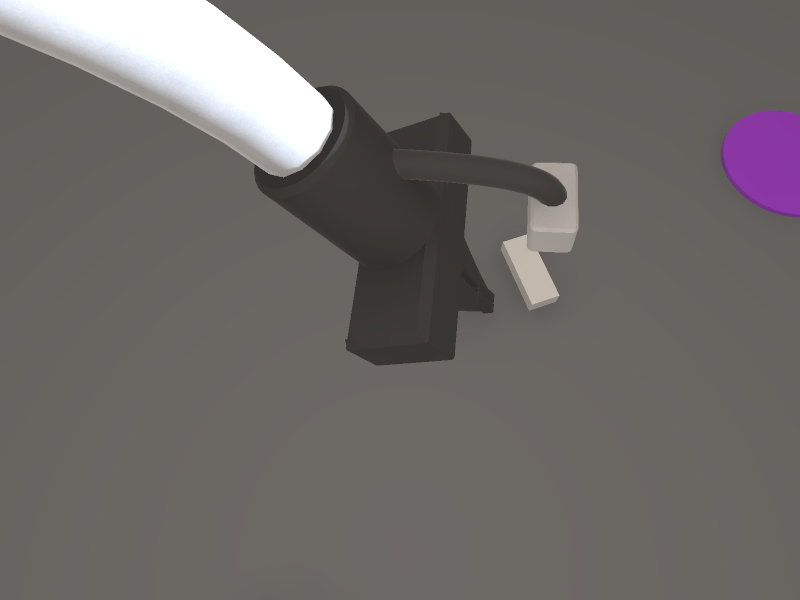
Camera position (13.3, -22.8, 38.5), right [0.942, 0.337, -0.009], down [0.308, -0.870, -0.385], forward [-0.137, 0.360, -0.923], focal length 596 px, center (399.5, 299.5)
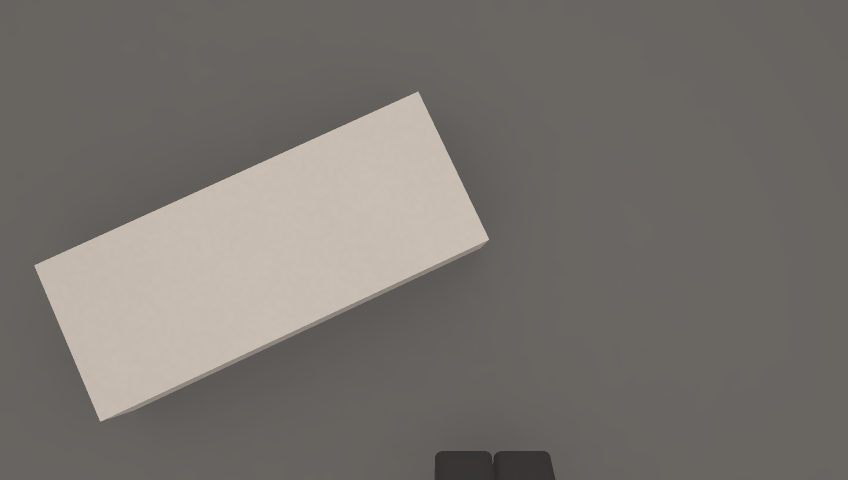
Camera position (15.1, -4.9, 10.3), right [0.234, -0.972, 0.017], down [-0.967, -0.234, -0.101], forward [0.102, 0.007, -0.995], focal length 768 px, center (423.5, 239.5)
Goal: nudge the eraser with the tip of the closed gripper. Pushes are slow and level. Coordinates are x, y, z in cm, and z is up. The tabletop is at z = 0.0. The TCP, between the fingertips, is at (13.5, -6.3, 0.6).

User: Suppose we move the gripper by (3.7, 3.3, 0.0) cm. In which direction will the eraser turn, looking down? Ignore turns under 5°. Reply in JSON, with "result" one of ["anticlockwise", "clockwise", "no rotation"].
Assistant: {"result": "anticlockwise"}
